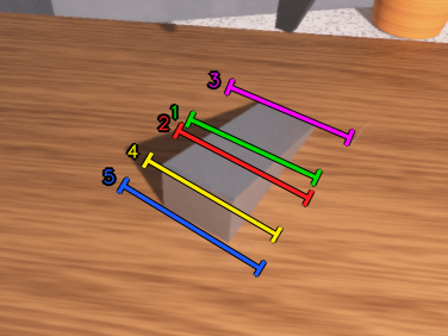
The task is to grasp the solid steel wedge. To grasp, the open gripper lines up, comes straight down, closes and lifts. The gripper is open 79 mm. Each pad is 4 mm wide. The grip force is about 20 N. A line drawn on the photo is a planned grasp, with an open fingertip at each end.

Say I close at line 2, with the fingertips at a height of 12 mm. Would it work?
Yes.
